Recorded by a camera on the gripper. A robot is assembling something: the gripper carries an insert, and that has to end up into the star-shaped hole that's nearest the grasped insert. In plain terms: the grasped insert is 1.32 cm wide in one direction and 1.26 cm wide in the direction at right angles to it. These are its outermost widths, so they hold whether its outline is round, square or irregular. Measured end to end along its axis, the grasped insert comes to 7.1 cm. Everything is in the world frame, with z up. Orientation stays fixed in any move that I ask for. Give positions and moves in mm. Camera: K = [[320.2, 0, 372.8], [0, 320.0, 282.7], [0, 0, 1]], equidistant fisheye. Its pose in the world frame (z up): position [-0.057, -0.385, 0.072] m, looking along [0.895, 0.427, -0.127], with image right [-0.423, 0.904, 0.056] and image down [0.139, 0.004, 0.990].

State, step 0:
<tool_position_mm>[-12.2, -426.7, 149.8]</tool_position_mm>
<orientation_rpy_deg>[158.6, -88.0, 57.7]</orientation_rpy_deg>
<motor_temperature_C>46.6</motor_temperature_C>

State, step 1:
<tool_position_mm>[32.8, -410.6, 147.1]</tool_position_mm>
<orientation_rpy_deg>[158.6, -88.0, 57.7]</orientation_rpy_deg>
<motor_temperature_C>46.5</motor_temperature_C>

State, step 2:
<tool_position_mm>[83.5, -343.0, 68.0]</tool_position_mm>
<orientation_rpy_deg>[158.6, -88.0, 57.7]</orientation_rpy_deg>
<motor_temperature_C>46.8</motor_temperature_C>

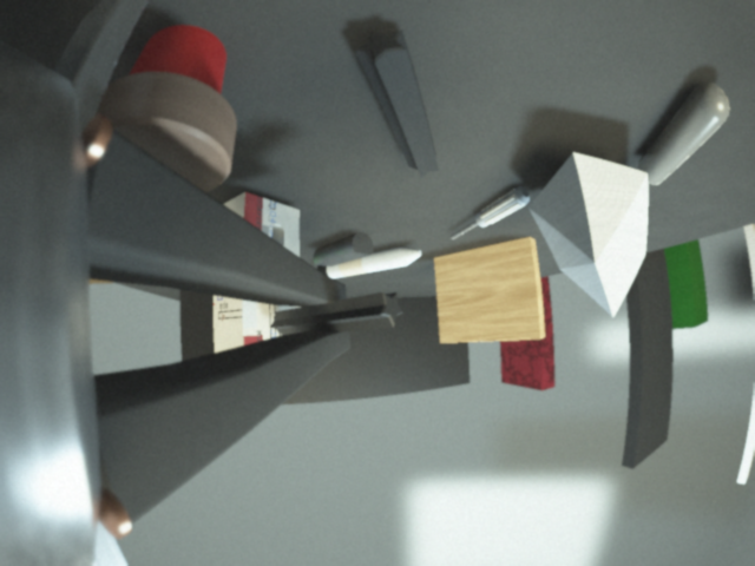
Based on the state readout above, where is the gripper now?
[83.5, -343.0, 68.0]
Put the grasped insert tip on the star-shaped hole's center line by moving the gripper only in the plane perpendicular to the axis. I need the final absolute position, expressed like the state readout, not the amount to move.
[84.1, -342.0, 68.1]
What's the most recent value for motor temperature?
46.8 C
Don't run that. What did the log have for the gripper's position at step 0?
[-12.2, -426.7, 149.8]
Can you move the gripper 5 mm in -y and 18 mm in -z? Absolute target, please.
[83.5, -348.0, 50.0]
